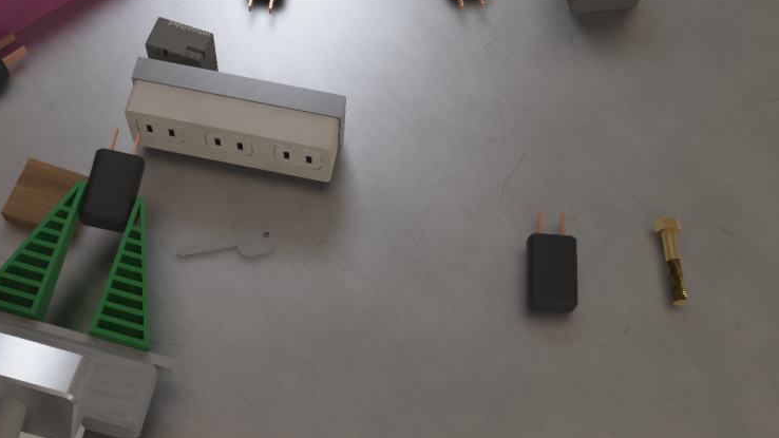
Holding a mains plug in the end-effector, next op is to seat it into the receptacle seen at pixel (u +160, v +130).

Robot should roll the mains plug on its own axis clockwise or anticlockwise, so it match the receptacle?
anticlockwise
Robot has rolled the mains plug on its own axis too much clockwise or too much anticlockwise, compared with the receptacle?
clockwise
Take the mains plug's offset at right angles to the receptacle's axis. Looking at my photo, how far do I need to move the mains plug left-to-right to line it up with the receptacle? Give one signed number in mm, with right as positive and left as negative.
+17 mm
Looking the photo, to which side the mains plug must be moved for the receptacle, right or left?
Right
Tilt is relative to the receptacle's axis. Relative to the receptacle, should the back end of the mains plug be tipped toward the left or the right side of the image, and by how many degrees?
Toward the left side, 3 degrees
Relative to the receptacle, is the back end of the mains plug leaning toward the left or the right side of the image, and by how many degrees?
Toward the right side, 3 degrees
